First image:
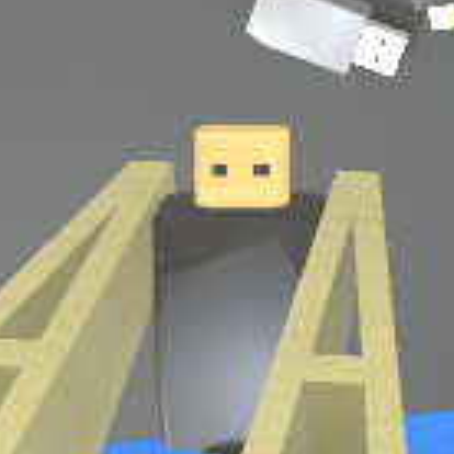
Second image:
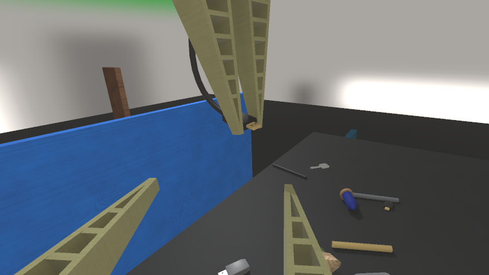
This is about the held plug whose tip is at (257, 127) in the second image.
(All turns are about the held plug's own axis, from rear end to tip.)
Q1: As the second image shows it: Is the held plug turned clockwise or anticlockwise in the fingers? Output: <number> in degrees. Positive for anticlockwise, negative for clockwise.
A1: +7

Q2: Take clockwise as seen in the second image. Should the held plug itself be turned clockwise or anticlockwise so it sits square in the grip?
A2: clockwise
